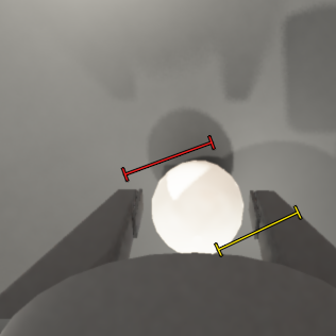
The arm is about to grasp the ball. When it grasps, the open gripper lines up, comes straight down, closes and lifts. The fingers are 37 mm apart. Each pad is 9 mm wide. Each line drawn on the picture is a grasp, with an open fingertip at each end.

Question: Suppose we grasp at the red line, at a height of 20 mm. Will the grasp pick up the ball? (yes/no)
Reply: no
